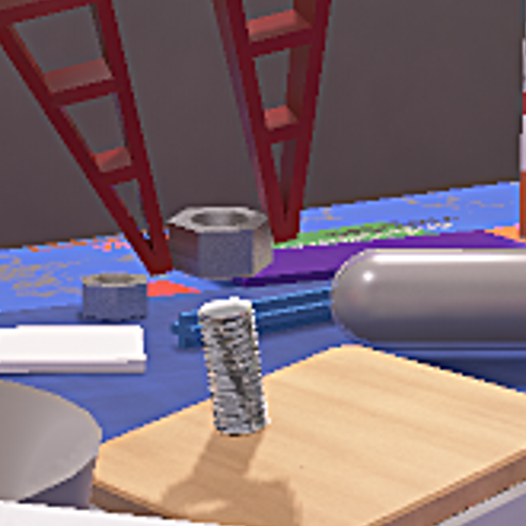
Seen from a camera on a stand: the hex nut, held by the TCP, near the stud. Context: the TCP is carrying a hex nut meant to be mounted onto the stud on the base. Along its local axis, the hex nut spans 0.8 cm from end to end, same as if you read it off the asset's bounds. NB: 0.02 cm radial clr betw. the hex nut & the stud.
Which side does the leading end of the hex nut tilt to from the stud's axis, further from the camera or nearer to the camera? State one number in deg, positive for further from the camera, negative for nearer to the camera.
-1

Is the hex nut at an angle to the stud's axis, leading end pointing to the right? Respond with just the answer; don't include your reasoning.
no

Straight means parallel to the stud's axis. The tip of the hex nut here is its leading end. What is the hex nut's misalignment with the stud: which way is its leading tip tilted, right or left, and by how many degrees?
Left, 7 degrees

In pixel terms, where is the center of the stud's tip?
(225, 307)

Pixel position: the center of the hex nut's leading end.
(219, 265)

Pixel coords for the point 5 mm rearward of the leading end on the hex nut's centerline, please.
(219, 238)

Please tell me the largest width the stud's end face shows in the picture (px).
54 px

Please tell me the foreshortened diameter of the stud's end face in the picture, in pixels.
18 px

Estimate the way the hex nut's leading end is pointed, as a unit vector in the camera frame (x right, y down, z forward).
[0.01, 0.96, 0.28]

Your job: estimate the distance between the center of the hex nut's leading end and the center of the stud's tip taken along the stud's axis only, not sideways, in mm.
7.8 mm

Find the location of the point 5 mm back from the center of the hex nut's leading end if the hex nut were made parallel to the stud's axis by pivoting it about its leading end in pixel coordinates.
(216, 238)

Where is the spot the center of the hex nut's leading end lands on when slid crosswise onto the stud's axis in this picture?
(219, 265)

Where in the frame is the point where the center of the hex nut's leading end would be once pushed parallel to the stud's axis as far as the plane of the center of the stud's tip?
(225, 307)

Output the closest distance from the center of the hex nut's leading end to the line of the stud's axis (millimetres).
0.1 mm
